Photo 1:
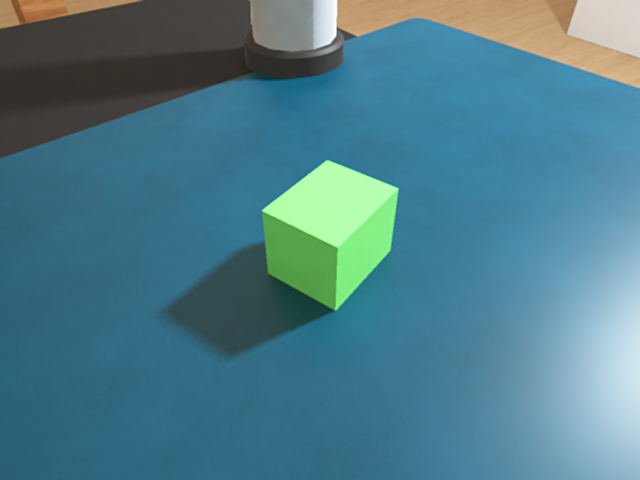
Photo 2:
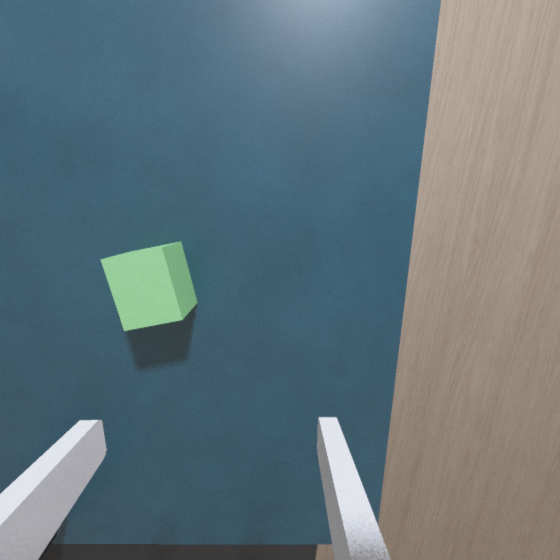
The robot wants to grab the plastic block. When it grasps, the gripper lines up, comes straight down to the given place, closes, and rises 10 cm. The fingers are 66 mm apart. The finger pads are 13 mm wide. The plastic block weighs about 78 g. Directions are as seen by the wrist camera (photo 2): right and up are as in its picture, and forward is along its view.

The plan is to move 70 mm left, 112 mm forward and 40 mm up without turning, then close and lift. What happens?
It's held firmly, and lifts cleanly.
